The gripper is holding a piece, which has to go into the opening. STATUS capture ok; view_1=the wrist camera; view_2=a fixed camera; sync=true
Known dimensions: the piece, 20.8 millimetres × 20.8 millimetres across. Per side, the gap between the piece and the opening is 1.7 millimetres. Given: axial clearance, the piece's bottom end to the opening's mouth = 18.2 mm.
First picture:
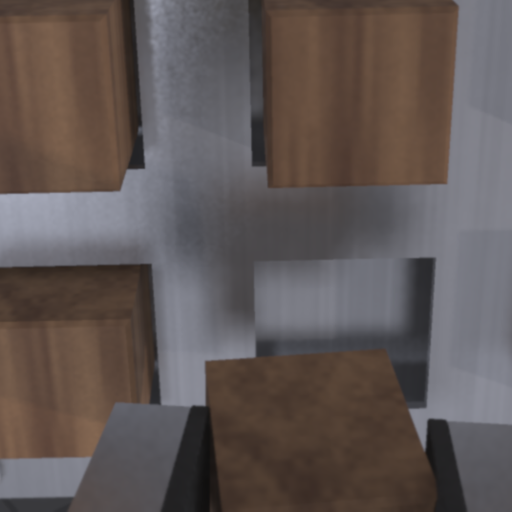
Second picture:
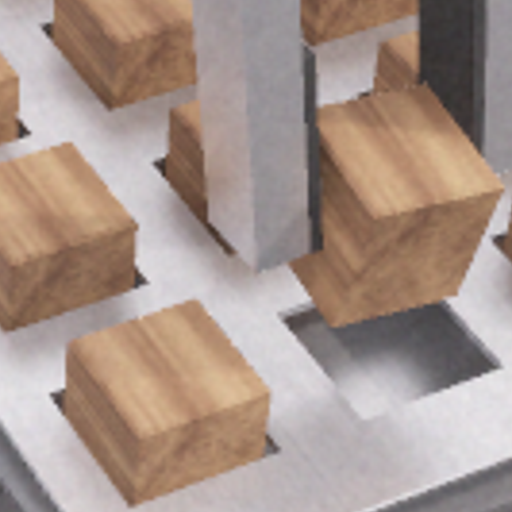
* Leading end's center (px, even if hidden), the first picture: x=292, y=419
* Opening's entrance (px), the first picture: x=343, y=337
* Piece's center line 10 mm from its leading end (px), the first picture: x=306, y=483
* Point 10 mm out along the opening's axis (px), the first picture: x=351, y=380
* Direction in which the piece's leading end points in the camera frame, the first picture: [-0.11, -0.48, 0.87]
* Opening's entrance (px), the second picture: x=389, y=340
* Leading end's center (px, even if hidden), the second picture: x=356, y=262
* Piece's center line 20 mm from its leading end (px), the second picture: x=397, y=158
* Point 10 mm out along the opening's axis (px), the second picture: x=398, y=289
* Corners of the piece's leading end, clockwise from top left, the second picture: x=263, y=227, x=380, y=200, x=449, y=297, x=331, y=327
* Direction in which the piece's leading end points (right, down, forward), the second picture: [-0.18, 0.60, 0.78]
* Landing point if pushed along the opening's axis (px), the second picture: x=341, y=355
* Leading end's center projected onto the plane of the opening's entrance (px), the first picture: x=285, y=336

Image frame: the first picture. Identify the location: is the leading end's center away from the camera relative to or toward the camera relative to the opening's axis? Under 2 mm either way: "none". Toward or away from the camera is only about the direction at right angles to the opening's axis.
none

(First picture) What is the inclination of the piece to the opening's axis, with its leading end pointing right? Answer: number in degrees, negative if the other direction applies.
-5

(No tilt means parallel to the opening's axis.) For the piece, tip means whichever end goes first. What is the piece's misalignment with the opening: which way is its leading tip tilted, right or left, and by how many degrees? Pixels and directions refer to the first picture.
Left, 5 degrees

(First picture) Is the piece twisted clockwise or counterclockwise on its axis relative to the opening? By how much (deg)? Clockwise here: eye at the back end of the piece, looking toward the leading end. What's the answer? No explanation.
Clockwise, 1°

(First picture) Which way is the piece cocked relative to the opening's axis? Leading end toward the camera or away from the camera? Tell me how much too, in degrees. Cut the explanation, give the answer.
Toward, 7°

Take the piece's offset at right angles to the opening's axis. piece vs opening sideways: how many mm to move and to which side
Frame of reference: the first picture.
7.9 mm, right

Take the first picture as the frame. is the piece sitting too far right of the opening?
no

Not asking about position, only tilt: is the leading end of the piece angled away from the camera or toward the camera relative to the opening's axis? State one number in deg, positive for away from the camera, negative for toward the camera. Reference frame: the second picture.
1

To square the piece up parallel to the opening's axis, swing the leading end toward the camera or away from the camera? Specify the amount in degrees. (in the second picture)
Toward, 1°
